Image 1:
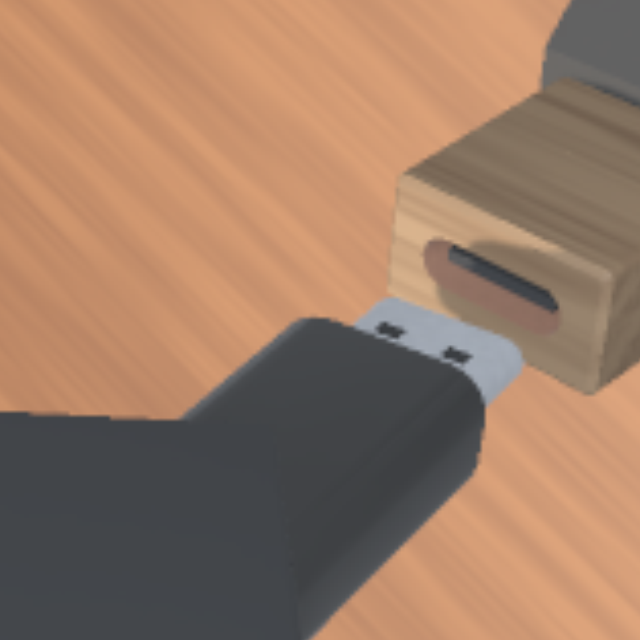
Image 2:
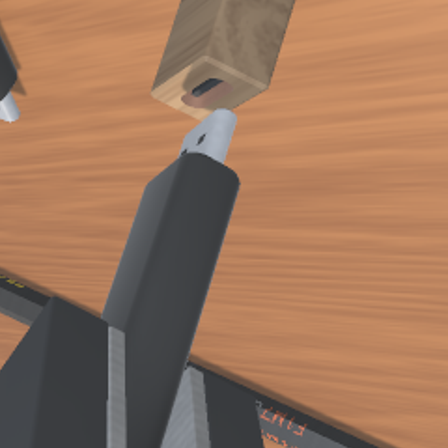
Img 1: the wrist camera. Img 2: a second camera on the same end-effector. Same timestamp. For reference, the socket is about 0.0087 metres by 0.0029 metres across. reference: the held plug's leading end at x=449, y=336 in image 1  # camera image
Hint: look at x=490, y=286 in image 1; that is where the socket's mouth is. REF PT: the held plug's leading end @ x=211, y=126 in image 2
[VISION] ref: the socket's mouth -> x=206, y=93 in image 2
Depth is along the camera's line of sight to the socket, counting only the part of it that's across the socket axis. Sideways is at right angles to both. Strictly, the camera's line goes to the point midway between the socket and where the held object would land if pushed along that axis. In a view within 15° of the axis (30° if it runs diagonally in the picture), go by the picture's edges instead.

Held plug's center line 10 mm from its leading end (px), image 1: x=355, y=423
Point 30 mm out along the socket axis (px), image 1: x=80, y=555
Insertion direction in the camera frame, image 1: [0.71, -0.42, 0.56]
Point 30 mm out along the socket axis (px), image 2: x=119, y=366
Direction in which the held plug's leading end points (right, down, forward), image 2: [0.30, -0.85, 0.43]
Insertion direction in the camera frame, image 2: [0.30, -0.92, 0.24]
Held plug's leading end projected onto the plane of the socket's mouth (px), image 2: x=219, y=100
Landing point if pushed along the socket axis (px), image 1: x=486, y=312

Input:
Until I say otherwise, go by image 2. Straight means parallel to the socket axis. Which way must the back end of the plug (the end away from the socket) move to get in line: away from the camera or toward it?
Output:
Away from the camera

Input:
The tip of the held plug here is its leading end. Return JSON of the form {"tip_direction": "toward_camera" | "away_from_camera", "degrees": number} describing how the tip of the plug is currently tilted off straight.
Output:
{"tip_direction": "away_from_camera", "degrees": 11.4}

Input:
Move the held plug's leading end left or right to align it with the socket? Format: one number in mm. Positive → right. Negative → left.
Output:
-1.5

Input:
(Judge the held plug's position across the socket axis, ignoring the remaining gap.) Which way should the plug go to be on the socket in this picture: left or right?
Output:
left

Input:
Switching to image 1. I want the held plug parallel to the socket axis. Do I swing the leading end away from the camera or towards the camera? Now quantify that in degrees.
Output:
10.0 deg towards

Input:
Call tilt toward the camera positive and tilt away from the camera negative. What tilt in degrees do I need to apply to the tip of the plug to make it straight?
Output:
+10.0°
